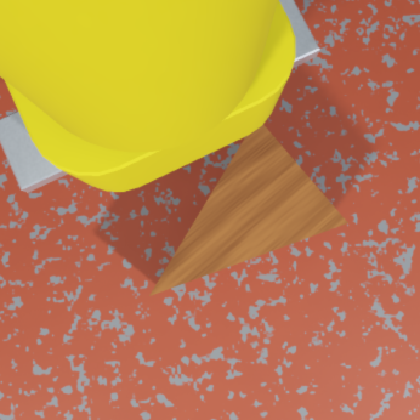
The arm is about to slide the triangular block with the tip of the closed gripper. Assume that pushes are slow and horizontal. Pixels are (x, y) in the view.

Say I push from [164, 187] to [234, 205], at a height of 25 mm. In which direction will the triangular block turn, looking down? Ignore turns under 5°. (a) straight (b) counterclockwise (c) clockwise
a
